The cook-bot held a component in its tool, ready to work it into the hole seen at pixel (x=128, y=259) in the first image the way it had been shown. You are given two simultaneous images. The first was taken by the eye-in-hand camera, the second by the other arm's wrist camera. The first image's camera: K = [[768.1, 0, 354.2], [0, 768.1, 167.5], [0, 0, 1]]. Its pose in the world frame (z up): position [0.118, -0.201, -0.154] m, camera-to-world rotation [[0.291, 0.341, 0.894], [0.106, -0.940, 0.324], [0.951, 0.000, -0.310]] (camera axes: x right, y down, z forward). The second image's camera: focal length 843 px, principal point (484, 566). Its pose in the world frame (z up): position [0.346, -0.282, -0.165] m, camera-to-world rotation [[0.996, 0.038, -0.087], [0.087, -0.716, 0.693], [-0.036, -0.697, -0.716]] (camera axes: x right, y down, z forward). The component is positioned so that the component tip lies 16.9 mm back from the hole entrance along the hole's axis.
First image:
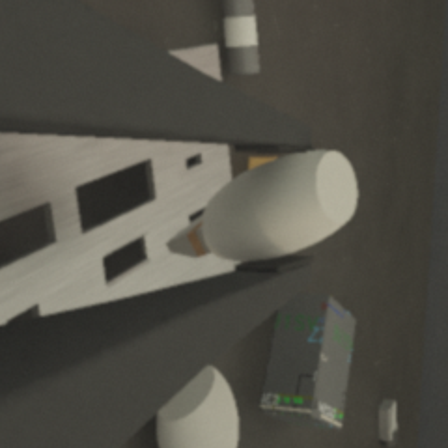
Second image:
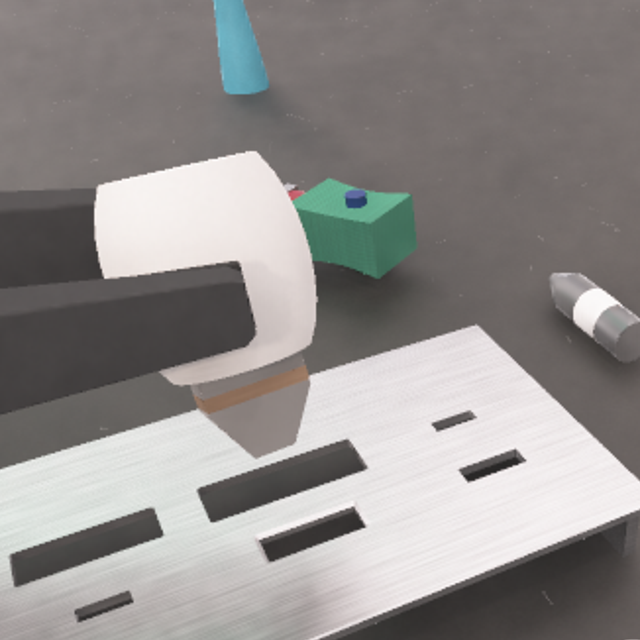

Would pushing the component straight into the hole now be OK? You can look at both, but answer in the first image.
Not yet. Swing the component's rear end 17° toward the bottom of the picture and 7° away from the viewer, pivoting on its tip. Roll it 7° clockwise, as seen from its rear end. Shift the component 5.2 mm toward the bottom of the picture and 4.3 mm away from the viewer. Then guide it straight in.
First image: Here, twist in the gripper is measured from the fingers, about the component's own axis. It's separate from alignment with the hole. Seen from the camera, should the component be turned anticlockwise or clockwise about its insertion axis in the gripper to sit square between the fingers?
Clockwise
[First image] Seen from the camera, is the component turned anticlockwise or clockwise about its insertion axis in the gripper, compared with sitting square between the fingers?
Anticlockwise
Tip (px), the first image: (175, 241)
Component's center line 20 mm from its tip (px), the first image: (237, 220)
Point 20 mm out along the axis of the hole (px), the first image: (192, 261)
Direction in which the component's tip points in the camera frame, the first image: [-0.88, 0.30, 0.37]
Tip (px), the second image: (273, 449)
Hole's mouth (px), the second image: (312, 530)
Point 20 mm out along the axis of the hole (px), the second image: (292, 450)
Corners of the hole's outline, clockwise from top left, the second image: (257, 537), (353, 503), (366, 524), (268, 560)
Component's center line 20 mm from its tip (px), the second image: (238, 346)
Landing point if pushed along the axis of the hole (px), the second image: (291, 515)
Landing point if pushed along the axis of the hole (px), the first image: (120, 239)
